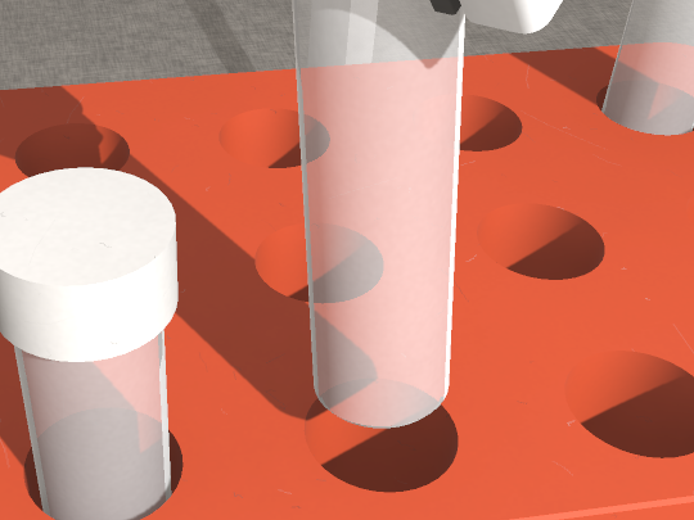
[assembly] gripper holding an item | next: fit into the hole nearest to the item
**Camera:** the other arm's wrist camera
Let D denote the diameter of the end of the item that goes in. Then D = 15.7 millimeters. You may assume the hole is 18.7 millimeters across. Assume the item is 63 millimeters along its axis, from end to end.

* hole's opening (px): [380, 432]
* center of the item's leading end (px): [380, 387]
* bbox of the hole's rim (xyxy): [304, 378, 458, 492]
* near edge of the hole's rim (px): [372, 490]
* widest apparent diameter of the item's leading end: 120 px
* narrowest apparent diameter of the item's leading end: 77 px
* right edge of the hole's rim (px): [458, 444]
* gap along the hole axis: 7.1 mm
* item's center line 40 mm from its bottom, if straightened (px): [426, 83]
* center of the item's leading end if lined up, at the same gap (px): [387, 391]
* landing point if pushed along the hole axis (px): [374, 428]
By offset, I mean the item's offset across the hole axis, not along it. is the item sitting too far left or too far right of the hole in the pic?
too far left
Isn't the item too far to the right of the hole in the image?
No
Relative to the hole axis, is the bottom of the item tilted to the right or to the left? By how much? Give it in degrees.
right, 7°
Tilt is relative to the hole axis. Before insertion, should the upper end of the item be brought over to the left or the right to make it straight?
right
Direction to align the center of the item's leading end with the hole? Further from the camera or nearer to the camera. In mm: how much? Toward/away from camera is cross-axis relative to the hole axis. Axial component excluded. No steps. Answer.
nearer, 0.4 mm
